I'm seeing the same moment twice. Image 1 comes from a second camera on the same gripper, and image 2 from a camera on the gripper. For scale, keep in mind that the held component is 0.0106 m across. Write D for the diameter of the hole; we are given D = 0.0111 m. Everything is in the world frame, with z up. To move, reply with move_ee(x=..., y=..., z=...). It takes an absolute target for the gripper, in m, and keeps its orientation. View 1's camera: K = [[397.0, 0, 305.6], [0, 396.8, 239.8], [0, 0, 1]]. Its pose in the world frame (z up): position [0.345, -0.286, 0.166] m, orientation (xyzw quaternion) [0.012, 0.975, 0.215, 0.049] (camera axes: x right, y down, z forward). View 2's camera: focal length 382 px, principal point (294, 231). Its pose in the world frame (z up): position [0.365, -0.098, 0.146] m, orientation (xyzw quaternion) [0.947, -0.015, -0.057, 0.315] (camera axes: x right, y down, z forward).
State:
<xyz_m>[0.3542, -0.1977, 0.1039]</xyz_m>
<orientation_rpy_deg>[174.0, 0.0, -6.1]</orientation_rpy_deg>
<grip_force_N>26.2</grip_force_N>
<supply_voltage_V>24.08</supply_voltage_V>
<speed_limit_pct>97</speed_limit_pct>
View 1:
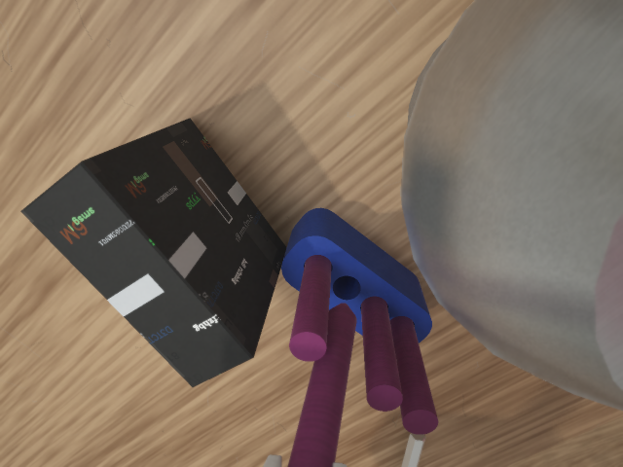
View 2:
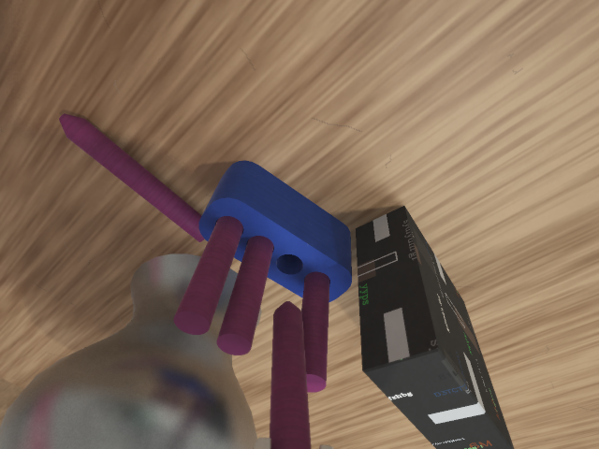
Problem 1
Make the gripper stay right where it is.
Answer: move_ee(x=0.3542, y=-0.1977, z=0.1039)

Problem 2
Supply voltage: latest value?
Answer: 24.08 V

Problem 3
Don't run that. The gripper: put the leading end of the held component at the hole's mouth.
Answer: move_ee(x=0.3531, y=-0.1940, z=0.0856)
